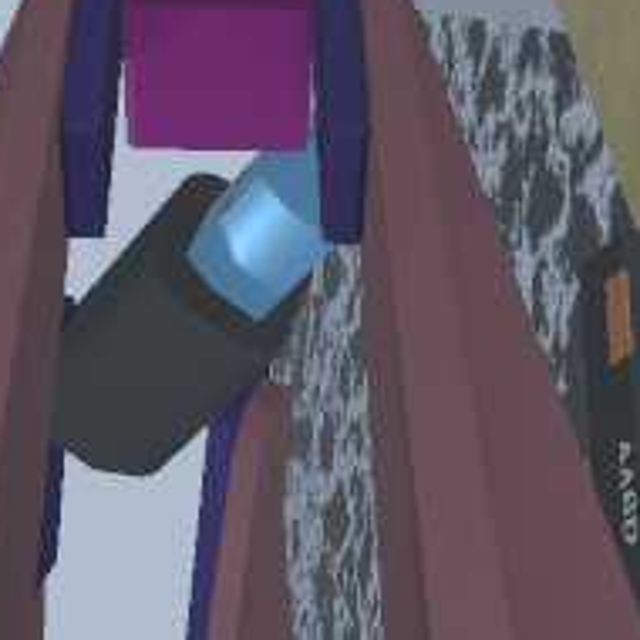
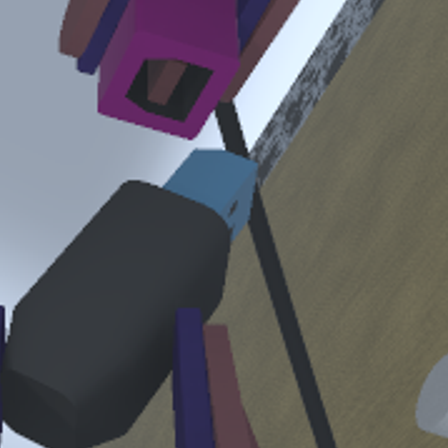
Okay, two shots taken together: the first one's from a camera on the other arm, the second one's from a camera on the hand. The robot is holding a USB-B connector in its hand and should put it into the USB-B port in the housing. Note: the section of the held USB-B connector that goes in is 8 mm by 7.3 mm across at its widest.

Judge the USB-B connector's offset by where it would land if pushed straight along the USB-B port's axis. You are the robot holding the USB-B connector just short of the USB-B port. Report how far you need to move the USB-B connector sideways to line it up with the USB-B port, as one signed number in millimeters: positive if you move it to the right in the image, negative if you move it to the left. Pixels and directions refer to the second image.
-5.9 mm
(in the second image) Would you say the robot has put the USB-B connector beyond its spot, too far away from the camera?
Yes
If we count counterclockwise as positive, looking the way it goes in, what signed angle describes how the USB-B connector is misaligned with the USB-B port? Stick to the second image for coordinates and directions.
19°
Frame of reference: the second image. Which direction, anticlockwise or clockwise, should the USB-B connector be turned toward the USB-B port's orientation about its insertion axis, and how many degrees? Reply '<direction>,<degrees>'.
clockwise,19
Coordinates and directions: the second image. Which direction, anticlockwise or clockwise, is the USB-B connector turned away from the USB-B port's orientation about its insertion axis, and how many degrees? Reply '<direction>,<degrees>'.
anticlockwise,19
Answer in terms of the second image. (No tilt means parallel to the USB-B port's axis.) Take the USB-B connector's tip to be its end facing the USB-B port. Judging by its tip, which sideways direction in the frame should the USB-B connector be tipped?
Left
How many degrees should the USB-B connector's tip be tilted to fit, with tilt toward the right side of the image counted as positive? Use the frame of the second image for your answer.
-27°
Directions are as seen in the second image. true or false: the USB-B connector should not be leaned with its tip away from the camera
true
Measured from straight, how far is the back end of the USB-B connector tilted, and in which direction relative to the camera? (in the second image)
9°, toward the camera
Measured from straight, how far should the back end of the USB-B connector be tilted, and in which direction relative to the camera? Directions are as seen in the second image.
9°, away from the camera
